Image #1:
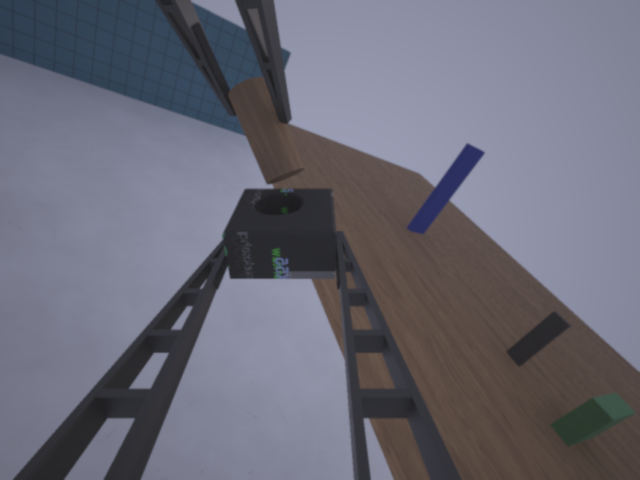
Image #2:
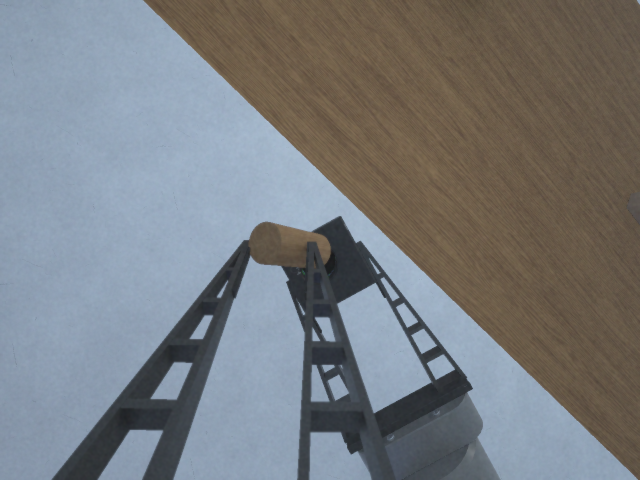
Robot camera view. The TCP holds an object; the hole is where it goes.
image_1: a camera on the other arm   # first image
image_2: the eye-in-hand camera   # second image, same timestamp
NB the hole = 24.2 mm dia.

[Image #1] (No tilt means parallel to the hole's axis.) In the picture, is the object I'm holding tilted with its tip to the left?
No

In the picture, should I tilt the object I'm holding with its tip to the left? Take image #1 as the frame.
Yes

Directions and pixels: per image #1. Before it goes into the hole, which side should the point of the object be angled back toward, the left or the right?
It should be angled back toward the left.

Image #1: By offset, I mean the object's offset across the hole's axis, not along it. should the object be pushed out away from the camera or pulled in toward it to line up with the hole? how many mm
pulled in toward the camera, 9 mm

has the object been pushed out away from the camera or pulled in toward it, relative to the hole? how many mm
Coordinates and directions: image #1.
pushed out away from the camera, 9 mm

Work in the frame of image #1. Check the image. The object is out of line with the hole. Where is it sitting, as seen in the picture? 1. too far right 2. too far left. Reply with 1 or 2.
1

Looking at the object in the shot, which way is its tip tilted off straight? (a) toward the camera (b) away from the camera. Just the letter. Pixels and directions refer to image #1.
a

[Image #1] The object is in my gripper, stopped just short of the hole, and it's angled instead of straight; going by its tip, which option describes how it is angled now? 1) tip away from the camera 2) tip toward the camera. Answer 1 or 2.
2
